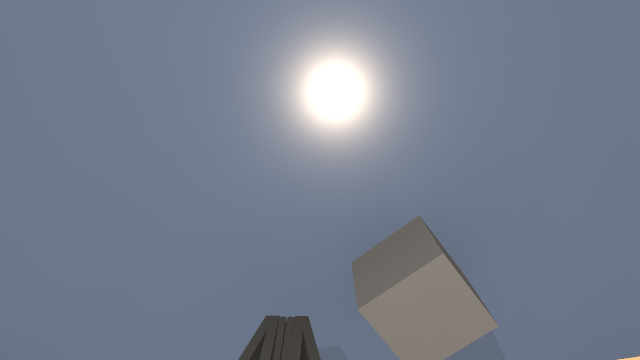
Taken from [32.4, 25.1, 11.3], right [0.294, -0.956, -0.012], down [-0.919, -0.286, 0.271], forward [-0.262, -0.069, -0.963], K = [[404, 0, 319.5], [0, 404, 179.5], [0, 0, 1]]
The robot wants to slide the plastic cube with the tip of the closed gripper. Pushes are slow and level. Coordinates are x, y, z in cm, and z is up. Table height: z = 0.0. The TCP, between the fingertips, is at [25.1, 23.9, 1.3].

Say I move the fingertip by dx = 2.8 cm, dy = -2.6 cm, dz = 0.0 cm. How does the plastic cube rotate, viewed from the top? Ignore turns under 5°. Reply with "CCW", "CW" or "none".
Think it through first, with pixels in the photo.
The push goes from [287, 333] to [405, 275].
In the photo, it goes mostly right.
The center of mass is at [417, 290].
The push's line passes above the center of mass.
Pushing right, above the center of mass, turns it clockwise.
Answer: CW
